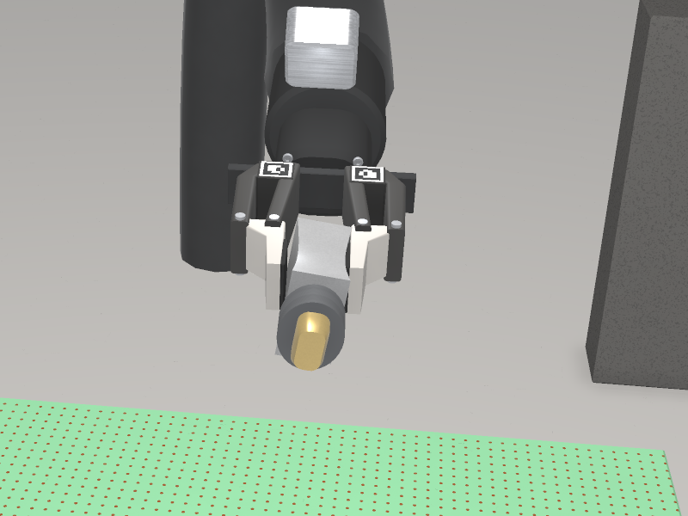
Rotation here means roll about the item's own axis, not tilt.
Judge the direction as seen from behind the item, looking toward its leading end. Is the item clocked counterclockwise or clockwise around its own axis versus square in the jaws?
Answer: Counterclockwise
